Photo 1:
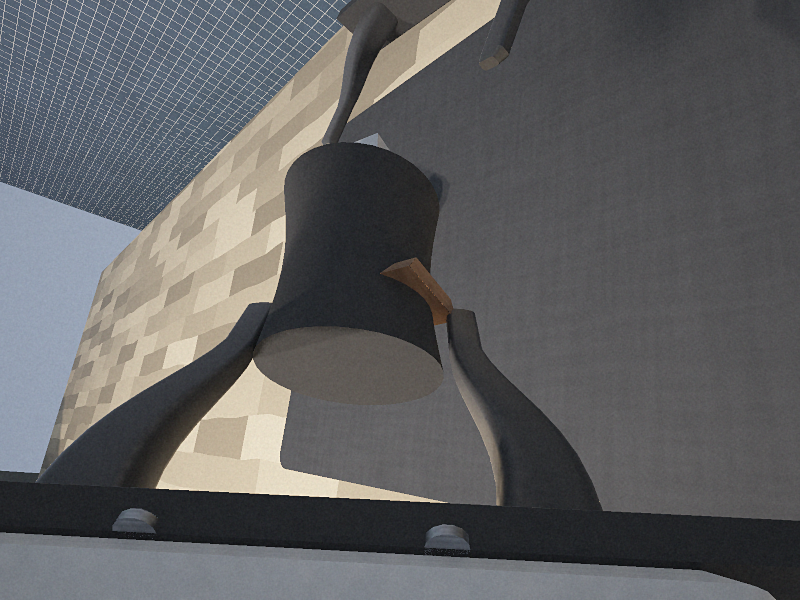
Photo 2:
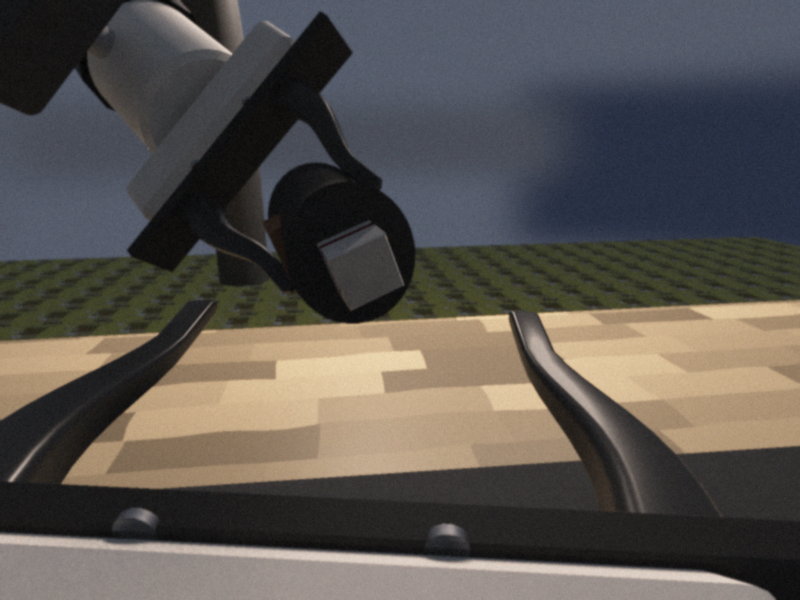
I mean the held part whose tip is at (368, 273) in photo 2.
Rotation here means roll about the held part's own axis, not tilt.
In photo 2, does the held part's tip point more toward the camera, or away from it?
toward
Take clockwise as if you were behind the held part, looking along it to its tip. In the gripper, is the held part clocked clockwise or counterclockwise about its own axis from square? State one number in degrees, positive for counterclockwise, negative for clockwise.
27
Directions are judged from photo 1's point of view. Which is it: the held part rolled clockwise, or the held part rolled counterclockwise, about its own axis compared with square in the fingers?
counterclockwise
